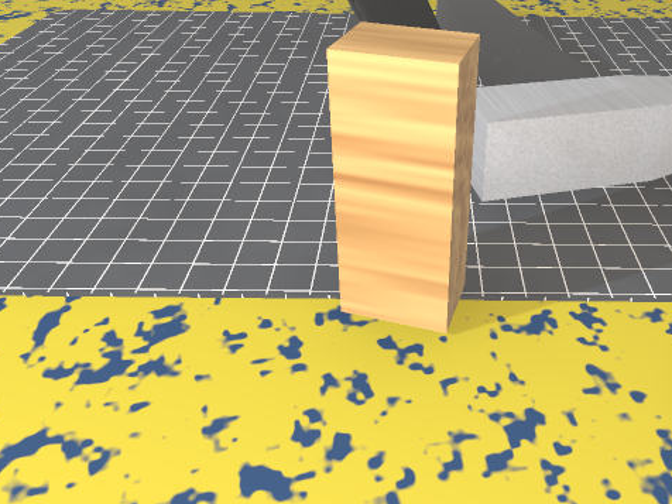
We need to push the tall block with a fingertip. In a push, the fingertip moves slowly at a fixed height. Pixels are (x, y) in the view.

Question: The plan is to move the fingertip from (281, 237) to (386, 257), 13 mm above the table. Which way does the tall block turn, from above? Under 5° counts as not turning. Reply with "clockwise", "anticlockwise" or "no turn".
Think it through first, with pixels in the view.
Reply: In the view, it goes mostly right.
The center of mass is at (405, 183). Projected to the push's height, it's at (404, 260).
The push's line passes through the center of mass.
Pushing right, through the center of mass, slides it with almost no turn.
Answer: no turn
